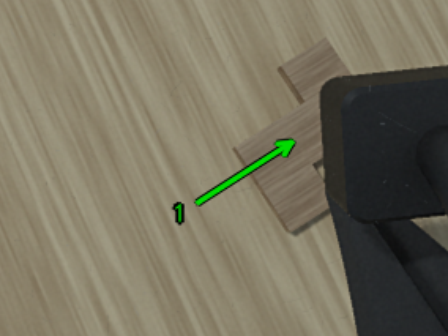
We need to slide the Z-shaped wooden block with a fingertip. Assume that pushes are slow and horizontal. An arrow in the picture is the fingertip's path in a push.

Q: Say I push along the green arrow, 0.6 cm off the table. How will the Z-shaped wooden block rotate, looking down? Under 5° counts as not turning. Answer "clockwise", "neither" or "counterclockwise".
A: neither
